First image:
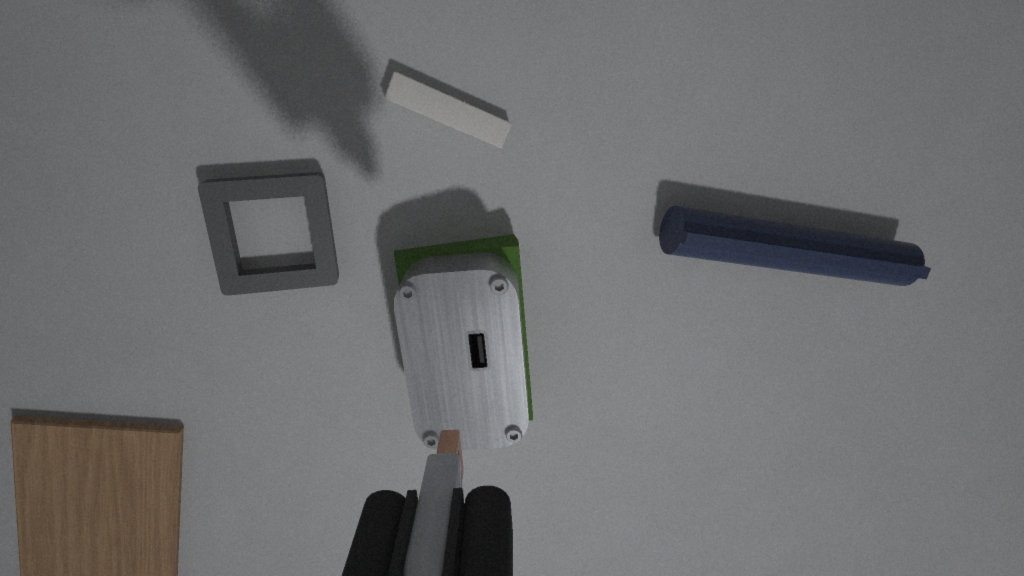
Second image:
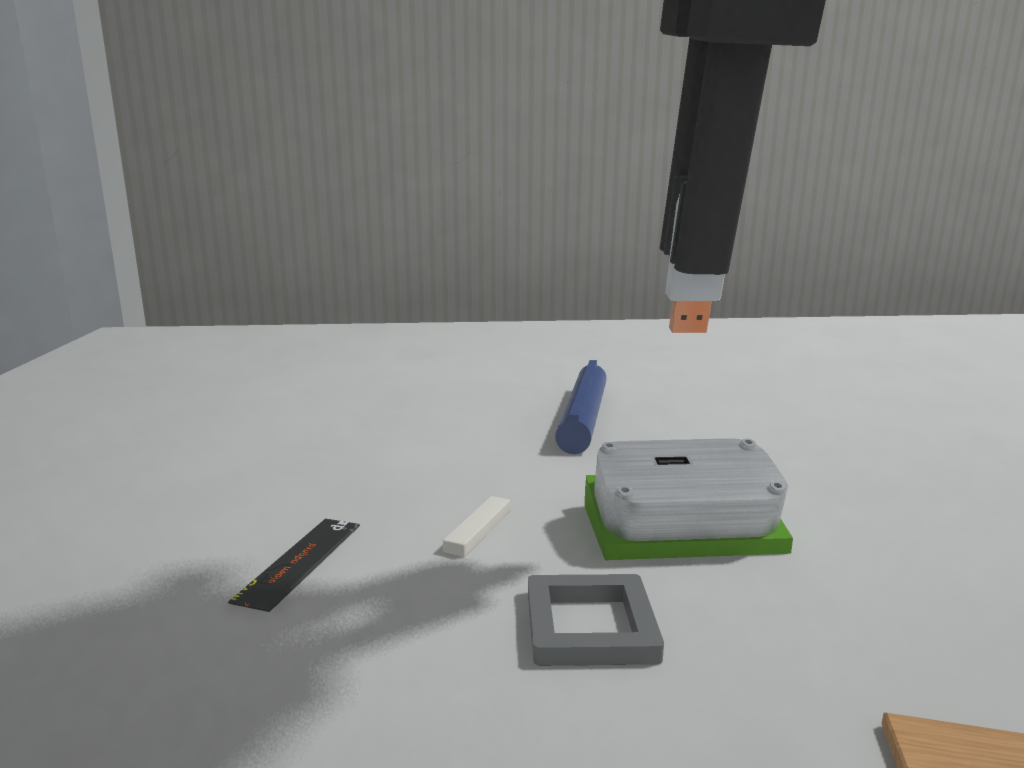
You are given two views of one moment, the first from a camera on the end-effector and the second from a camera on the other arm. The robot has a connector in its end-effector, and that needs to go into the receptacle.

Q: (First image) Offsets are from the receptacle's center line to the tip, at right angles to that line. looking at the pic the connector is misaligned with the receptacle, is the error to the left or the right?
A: to the left
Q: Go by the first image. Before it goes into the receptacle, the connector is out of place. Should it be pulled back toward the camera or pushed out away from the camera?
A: Pushed out
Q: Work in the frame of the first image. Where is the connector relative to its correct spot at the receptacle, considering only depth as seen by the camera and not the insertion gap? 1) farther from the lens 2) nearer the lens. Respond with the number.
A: 2
